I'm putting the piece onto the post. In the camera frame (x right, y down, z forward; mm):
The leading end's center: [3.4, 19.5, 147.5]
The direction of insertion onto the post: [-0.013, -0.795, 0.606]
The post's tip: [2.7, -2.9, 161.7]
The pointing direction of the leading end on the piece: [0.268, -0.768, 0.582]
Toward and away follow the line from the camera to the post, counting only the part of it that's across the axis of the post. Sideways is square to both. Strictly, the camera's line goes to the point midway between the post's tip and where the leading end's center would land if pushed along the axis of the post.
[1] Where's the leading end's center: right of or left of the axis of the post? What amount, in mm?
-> Right, 0.3 mm
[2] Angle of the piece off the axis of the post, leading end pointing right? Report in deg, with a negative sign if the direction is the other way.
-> 16.3
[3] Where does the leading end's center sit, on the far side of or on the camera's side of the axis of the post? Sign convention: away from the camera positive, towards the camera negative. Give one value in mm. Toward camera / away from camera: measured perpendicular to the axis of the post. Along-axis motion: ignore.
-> 2.3
